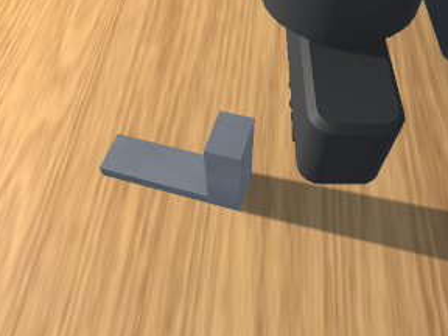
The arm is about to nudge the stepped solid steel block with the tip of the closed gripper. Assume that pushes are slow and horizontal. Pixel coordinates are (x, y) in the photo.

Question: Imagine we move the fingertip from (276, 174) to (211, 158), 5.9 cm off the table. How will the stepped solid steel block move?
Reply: It slides, and turns clockwise by about 15° (seen from above).
